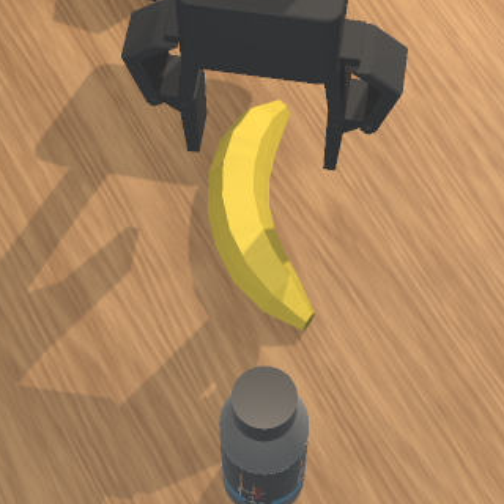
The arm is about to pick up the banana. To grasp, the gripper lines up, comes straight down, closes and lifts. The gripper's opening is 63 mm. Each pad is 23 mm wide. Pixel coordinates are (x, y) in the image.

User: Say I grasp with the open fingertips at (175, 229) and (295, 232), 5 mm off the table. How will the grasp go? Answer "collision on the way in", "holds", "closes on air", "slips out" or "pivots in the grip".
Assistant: holds
